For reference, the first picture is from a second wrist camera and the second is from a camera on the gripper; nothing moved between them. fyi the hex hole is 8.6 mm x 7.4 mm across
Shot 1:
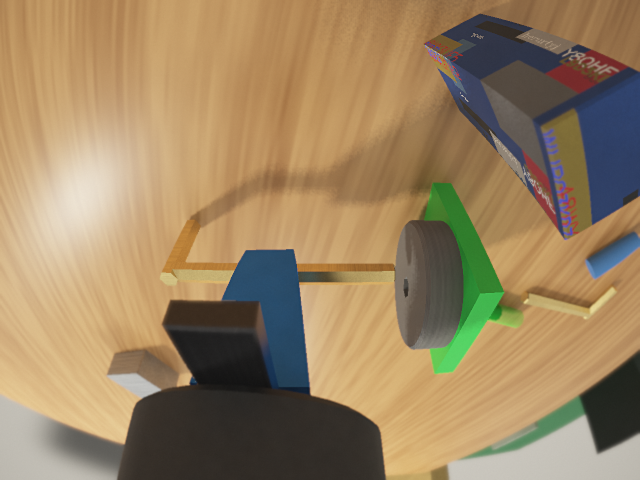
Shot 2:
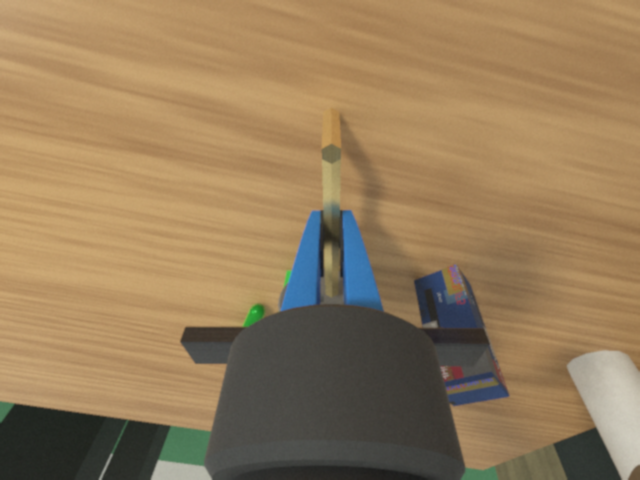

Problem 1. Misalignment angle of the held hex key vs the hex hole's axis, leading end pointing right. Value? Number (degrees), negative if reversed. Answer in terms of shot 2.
0
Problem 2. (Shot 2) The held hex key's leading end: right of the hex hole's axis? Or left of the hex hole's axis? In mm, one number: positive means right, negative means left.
+8
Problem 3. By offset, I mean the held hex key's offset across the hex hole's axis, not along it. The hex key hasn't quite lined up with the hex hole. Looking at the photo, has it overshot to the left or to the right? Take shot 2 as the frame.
It has overshot to the right.
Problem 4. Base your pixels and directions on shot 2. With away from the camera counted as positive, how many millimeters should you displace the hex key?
1 mm
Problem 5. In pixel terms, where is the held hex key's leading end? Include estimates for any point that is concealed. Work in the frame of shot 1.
(393, 273)
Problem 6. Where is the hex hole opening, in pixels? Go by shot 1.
(405, 287)
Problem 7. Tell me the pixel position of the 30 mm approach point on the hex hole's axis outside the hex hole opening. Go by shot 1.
(327, 288)
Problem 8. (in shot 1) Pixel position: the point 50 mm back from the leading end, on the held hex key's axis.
(255, 273)
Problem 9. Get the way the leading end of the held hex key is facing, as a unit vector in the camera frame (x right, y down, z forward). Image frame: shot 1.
[1.00, 0.00, -0.01]
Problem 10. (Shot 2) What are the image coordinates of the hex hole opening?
(317, 297)
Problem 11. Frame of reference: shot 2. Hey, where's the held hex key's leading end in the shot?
(331, 292)
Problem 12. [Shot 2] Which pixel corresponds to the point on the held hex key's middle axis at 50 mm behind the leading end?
(331, 220)
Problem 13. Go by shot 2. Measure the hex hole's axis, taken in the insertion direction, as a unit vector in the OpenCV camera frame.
[0.03, 0.73, 0.68]
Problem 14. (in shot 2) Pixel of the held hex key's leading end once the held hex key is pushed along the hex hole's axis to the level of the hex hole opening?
(331, 299)
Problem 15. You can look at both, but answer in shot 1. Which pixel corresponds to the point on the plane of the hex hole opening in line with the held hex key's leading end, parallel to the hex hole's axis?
(410, 273)
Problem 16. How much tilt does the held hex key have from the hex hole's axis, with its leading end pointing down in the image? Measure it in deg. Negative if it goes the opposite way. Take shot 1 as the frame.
0
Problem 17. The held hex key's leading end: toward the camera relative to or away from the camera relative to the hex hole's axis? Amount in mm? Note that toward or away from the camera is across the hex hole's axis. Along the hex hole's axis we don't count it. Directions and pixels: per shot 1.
Toward, 6 mm
